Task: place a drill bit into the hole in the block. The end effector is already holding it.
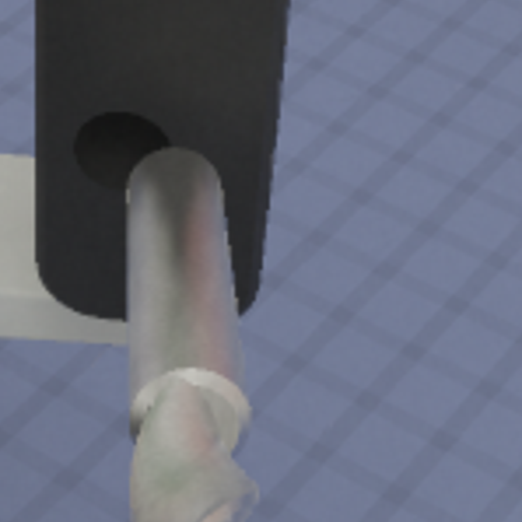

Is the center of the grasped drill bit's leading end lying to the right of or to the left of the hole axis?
Right
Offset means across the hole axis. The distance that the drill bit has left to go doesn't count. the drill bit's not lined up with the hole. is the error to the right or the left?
to the right
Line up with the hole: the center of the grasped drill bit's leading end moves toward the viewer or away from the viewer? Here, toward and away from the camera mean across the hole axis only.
Away
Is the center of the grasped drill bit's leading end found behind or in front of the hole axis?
In front
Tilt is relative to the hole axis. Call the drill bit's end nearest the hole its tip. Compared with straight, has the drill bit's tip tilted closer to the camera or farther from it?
Farther from the camera.
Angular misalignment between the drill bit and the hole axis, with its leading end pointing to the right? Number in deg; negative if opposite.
-5
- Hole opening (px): (122, 152)
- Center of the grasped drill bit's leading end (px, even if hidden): (173, 188)
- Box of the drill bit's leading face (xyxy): [136, 153, 211, 223]
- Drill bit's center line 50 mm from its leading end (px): (192, 465)
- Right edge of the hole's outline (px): (171, 161)
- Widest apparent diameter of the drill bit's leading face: 75 px
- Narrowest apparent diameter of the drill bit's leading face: 69 px
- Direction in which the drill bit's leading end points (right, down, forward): [-0.03, -0.39, 0.92]
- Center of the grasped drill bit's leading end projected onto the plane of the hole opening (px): (179, 155)
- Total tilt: 18 degrees
